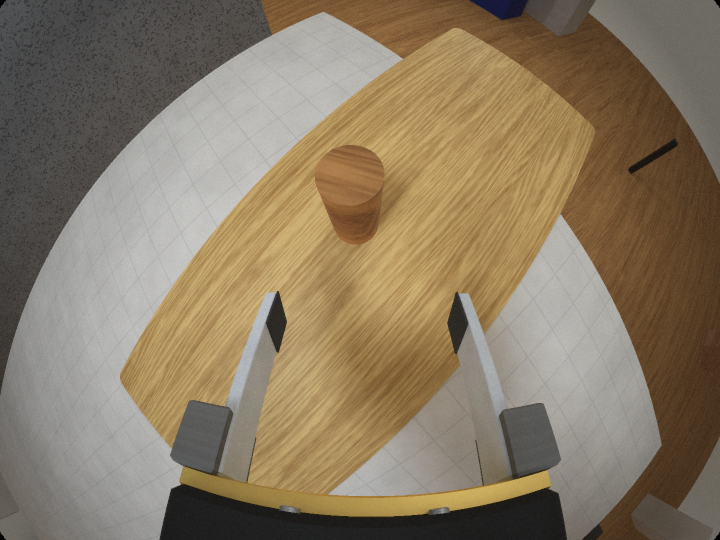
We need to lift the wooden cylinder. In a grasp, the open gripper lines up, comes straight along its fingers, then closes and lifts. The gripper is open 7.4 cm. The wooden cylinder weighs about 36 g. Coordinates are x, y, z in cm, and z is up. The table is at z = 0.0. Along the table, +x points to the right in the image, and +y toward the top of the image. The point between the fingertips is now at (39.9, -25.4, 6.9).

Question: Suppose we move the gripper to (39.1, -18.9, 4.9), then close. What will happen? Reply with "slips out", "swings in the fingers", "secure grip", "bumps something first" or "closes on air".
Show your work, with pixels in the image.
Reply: Open fingertips: (285, 189) and (418, 188)
Their height above the table: 4.9 cm
Way in: clear.
The fingers overlap it by 3.3 cm from their tips.
Width at the pads: 3.1 cm
Once gripped, the pads press on it head-on.
Weight: about 36 g
Center of mass: (353, 203)
The pads can hold that.
Answer: secure grip

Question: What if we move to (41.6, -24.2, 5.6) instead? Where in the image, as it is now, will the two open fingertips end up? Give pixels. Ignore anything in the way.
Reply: (324, 281) and (473, 281)

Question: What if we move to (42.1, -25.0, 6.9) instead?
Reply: (330, 298) and (493, 297)

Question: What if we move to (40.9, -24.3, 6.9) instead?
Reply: (304, 280) and (470, 281)

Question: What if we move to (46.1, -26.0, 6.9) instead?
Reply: (424, 319) and (559, 312)
